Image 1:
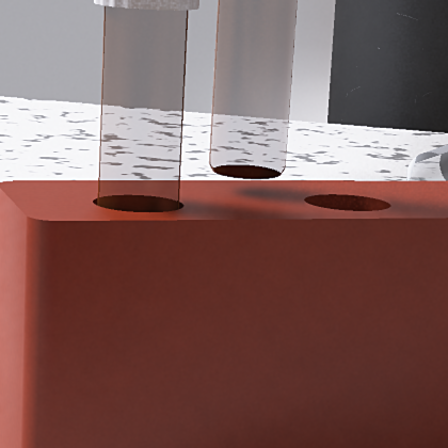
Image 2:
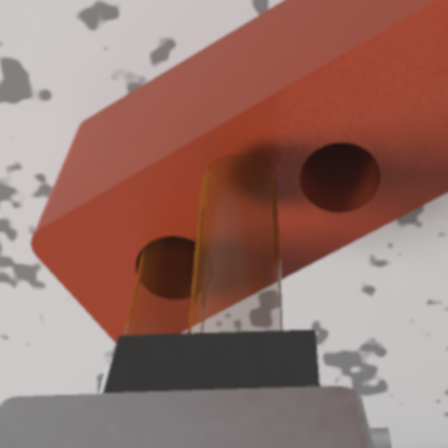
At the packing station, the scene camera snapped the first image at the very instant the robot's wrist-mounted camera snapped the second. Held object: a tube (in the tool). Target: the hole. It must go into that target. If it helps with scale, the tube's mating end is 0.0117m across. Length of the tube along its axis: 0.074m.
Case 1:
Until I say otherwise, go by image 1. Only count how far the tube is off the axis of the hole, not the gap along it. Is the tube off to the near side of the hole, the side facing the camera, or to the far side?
far
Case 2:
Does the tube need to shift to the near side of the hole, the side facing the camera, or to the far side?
near
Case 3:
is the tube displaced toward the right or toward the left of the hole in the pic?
toward the left
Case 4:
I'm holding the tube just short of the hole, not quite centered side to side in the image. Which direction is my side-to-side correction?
Rightward.
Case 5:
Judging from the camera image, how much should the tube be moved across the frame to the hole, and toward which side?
16 mm toward the right
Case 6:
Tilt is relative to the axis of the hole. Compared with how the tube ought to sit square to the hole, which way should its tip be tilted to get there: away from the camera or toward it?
Toward it
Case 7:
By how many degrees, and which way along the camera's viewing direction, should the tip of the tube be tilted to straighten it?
2° toward the camera
